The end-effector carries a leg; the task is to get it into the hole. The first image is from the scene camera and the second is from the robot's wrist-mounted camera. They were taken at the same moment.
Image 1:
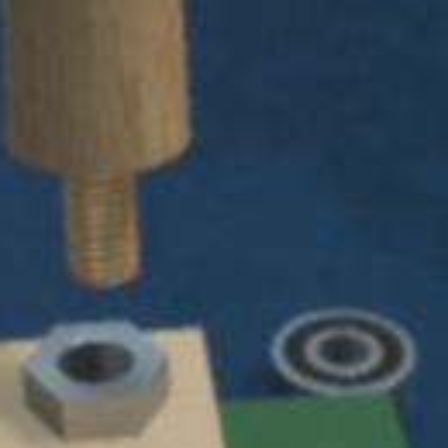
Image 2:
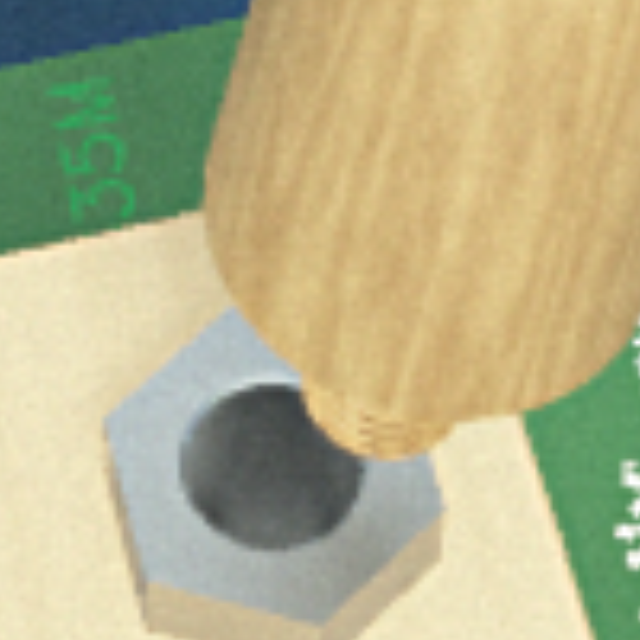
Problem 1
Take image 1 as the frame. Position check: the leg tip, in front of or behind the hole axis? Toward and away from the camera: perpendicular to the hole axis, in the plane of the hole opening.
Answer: Behind
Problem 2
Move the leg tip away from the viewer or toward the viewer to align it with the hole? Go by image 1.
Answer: Toward
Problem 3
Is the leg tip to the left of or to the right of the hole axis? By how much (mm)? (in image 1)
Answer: Right, 2 mm
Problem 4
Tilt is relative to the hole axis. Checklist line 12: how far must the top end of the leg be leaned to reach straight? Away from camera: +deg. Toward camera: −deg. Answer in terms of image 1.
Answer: -4.9°
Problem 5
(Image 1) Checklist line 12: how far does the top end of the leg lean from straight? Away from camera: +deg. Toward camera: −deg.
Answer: 4.9°
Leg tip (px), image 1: (103, 270)
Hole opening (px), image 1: (95, 359)
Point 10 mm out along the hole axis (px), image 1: (92, 301)
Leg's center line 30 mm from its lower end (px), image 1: (94, 69)
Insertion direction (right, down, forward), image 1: [0.01, 0.79, 0.61]
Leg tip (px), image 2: (383, 384)
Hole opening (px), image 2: (274, 462)
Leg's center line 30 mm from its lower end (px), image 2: (460, 117)
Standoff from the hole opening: 11 mm
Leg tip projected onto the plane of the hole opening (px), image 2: (374, 471)
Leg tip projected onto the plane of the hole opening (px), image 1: (106, 336)
